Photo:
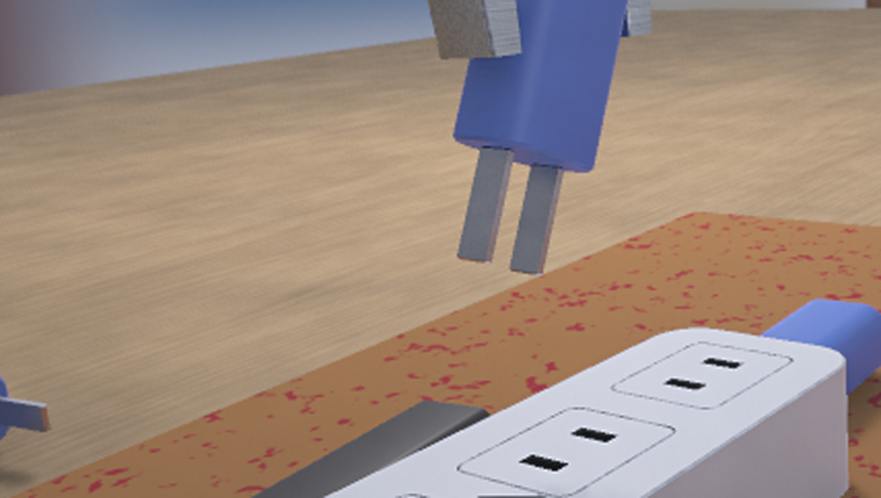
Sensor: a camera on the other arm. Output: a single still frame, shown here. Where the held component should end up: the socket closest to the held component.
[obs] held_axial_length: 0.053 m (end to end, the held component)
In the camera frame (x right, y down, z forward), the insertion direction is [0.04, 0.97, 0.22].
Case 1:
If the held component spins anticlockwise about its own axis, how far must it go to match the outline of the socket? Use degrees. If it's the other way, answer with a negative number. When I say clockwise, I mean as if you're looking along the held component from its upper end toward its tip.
0

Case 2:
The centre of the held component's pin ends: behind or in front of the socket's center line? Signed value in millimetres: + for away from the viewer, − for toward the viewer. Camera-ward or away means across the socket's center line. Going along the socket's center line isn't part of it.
+8

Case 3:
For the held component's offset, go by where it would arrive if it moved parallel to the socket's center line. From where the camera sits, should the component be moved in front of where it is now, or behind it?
in front

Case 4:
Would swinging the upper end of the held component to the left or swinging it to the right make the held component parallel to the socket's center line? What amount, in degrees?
left, 16°

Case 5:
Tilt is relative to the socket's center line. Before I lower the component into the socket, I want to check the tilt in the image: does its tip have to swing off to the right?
Yes

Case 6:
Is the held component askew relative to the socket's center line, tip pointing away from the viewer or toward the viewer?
toward

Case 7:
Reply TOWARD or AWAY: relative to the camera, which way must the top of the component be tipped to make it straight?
TOWARD
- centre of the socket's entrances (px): (569, 448)
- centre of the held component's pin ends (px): (500, 267)
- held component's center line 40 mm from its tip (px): (549, 36)
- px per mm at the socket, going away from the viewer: 2.4
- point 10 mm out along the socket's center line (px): (564, 392)
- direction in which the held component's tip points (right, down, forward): [-0.18, 0.98, -0.12]
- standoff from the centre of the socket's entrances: 30 mm
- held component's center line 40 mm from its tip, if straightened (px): (478, 24)
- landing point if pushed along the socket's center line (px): (515, 437)
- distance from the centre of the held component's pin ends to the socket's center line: 12 mm
